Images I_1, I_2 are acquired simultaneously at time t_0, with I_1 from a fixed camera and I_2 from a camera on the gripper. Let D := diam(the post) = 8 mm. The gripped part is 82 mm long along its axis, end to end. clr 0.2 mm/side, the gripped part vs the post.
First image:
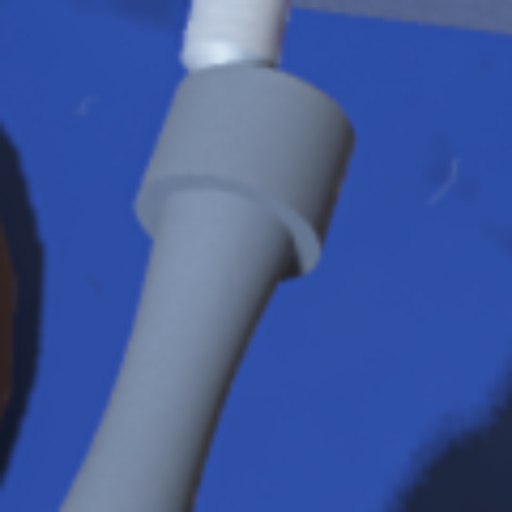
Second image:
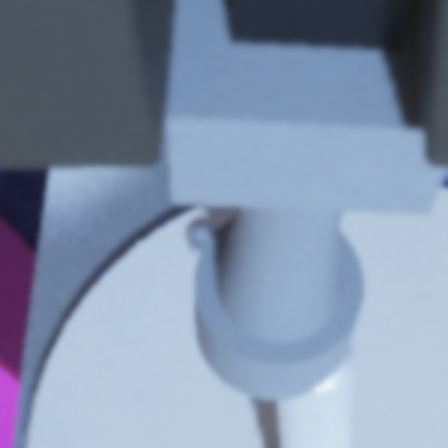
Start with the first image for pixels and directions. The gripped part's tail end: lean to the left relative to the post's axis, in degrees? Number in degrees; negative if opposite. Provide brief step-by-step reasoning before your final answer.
Leading end at (266, 117)
30 mm back along its center line: (155, 434)
If it were straight, that would be at (197, 464)
The difference has a component of 46.3 px to the left
At about 13.17 px/mm, that's 46.3 / 13.17 = 3.5 mm
Its tail end leans asin(3.5 / 30) = 7° that way, so its leading end points to the right
=> 7
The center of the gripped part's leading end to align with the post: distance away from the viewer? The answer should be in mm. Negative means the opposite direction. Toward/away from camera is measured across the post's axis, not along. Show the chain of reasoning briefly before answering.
The first image: leading end at (266, 117), post at (225, 82)
The second image: leading end at (273, 325), post at (312, 347)
Let g be the gap along the axis, d the offset away from the first image's camera, and s the offset to the right in the first image
s ≈ 3.9 mm
In the first image it looks 2.1 mm out along the axis: 0.91 g + 0.42 d = 2.1
In the second image it looks 2.3 mm out along the axis: 0.47 g + 0.86 d + 0.19 s = 2.3
Solving: g = 2.0 mm, d = 0.7 mm
=> -0.7
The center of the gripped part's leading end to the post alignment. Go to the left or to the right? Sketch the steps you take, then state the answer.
Leading end at (266, 117), post at (225, 82)
Gap along the axis ≈ 2.1 mm
Pushed straight on, it lands at (271, 94)
Its miss has a component of 47.4 px to the right
Scale that way ≈ 12.16 px/mm
Offset = 47.4 / 12.16 = 3.9 mm
=> Left
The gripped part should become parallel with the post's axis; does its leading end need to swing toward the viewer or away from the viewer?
Toward
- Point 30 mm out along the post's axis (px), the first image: (152, 427)
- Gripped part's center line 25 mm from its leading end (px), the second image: (287, 218)
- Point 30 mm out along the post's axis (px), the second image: (305, 168)
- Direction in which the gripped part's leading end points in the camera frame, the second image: [-0.09, 0.42, 0.90]
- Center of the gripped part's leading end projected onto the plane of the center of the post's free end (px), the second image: (274, 336)
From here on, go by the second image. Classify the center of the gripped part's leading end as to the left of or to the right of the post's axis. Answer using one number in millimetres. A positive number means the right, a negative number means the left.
-3.6
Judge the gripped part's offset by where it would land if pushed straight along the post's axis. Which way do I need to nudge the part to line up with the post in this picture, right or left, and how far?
Right, 3.6 mm
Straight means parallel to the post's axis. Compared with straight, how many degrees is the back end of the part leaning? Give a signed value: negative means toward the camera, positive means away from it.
-9°
